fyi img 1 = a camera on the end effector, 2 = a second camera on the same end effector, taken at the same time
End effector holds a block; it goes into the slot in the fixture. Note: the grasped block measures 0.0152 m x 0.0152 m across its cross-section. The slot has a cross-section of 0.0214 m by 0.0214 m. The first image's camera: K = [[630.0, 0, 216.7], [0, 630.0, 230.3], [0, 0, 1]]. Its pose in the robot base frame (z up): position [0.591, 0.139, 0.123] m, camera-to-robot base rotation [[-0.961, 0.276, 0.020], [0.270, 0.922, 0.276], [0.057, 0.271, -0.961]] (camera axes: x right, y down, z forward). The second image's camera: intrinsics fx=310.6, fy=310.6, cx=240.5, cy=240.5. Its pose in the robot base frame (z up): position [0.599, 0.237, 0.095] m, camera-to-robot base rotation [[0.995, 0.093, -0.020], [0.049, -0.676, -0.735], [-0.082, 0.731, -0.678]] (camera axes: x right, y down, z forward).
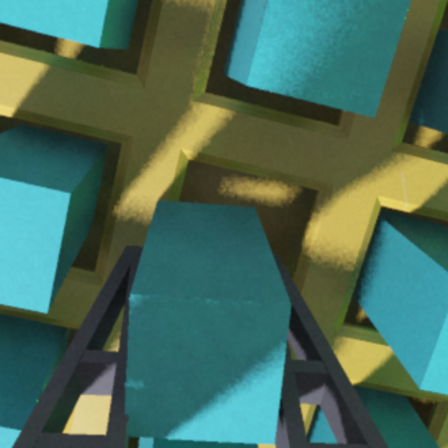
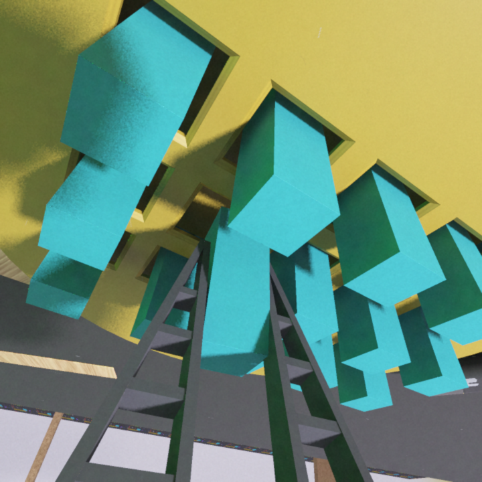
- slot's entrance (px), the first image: (238, 241)
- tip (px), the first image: (202, 250)
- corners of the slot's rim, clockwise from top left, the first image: (188, 160), (321, 192), (284, 315), (158, 288)
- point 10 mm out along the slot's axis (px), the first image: (244, 260)
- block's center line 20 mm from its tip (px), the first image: (203, 296)
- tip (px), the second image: (236, 230)
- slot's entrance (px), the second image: (217, 227)
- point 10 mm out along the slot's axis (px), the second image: (212, 251)
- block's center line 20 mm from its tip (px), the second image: (230, 284)
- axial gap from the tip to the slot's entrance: 0 mm
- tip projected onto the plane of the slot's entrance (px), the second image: (236, 229)
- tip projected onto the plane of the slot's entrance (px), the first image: (202, 249)

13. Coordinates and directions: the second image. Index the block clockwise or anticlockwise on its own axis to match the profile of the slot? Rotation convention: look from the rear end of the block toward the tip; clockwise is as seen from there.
clockwise

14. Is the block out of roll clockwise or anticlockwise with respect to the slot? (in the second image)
anticlockwise

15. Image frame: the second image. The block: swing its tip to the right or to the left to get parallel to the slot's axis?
right

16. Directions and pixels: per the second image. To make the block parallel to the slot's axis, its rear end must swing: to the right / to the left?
left

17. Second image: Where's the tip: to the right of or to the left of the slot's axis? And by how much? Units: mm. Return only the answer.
6 mm right

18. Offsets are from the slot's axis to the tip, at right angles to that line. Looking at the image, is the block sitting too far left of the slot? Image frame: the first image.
Yes

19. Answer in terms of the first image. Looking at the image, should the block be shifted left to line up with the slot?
No
